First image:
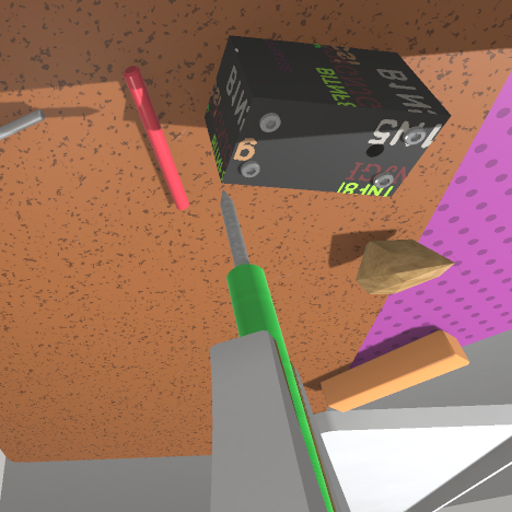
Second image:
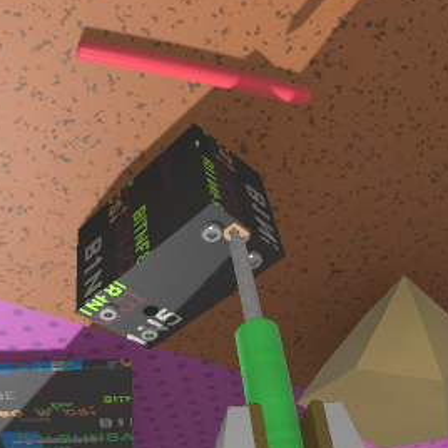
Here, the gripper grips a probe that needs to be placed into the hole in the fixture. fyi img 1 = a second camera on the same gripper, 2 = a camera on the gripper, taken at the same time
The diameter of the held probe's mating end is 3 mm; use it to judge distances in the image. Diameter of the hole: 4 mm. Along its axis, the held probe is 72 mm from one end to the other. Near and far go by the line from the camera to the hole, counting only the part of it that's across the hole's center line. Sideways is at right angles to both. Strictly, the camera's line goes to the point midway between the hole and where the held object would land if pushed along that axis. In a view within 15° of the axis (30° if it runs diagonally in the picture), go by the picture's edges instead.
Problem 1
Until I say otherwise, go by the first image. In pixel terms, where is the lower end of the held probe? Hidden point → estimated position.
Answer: [223, 190]
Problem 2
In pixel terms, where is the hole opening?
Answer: [375, 150]
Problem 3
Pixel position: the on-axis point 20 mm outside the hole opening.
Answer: [412, 210]
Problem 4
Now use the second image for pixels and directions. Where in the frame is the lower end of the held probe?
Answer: [233, 227]
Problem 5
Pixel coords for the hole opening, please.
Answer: [150, 311]
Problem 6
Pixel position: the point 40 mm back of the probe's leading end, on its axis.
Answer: [271, 410]
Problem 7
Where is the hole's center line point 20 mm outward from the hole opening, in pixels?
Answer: [156, 382]
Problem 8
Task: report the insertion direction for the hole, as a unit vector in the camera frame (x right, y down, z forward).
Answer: [0.00, -0.73, 0.68]
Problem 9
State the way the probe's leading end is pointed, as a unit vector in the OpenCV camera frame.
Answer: [0.00, -0.73, 0.68]
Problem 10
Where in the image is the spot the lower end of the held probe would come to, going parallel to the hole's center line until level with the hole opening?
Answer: [228, 206]
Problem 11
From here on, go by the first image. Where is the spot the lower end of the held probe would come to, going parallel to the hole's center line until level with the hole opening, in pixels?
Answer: [218, 172]
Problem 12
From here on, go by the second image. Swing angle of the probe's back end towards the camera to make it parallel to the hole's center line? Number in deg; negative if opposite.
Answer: 0
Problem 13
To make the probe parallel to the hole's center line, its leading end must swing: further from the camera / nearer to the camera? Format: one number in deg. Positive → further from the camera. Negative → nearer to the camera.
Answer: 0
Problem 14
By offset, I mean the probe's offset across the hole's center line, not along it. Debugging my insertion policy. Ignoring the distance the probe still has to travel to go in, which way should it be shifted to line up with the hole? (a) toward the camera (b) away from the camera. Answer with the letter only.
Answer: b
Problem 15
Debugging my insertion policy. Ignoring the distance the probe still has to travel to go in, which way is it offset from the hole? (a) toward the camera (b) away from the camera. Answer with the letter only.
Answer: a
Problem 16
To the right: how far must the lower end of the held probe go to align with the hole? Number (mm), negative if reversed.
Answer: -20.0
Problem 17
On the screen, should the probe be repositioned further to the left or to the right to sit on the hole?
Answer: It should be repositioned further to the left.
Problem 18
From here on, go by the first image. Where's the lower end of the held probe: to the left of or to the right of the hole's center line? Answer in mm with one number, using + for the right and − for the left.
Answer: -33.3
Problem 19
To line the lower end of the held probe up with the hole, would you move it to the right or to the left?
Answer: Right
